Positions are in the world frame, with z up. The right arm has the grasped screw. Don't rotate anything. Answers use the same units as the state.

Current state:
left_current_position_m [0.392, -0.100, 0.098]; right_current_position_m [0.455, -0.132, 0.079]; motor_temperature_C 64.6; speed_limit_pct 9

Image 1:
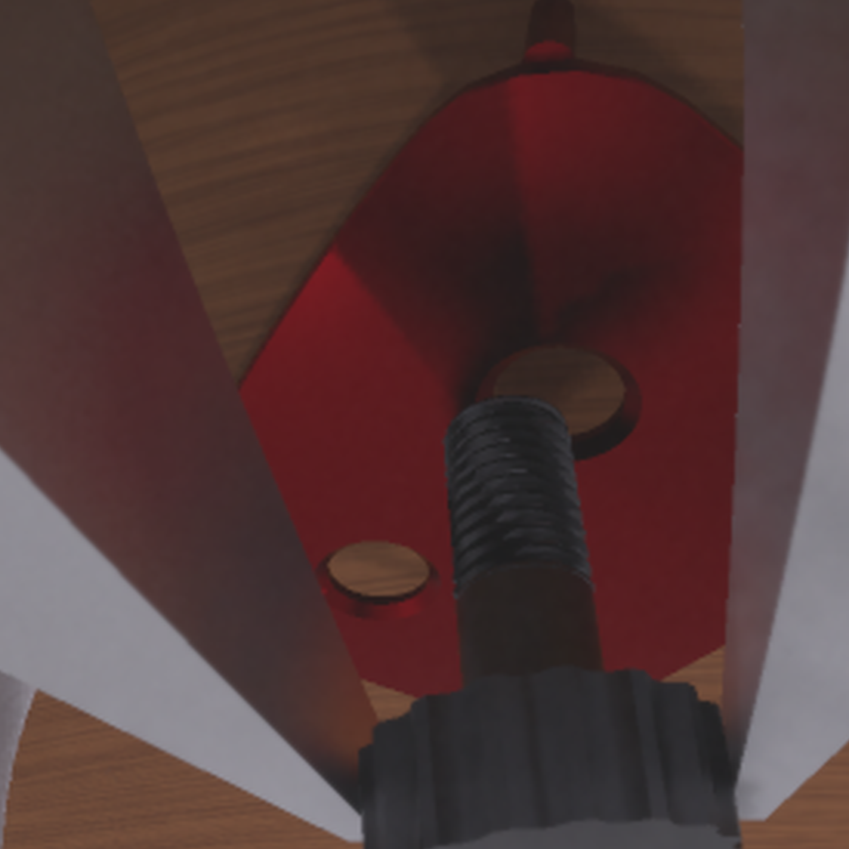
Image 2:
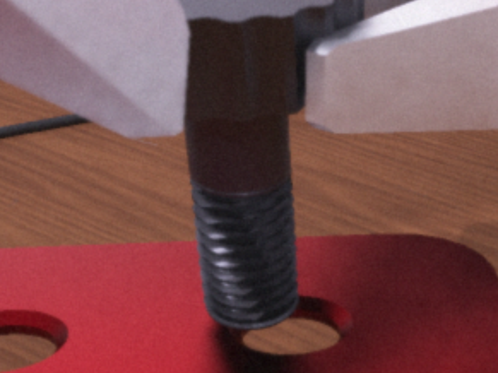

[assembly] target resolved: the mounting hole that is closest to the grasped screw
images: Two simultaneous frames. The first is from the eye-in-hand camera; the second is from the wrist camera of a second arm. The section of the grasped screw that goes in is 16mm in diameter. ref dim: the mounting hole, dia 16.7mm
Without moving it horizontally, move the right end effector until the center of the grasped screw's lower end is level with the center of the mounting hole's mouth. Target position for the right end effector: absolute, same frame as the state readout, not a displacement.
[0.455, -0.132, 0.077]
